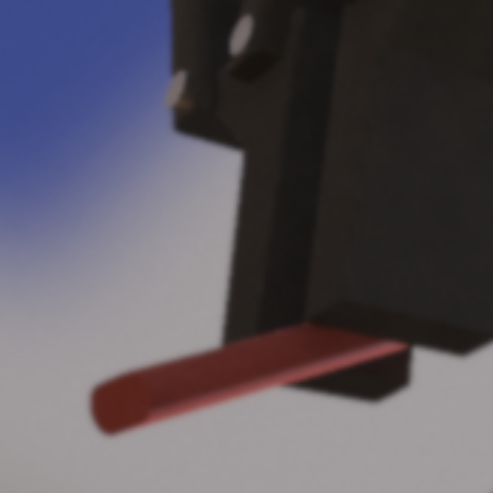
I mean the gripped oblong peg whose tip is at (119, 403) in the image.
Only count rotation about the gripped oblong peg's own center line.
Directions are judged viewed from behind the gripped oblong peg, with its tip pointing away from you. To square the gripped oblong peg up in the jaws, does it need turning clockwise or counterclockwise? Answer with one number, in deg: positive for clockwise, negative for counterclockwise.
4
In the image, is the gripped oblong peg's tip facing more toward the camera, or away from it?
Toward
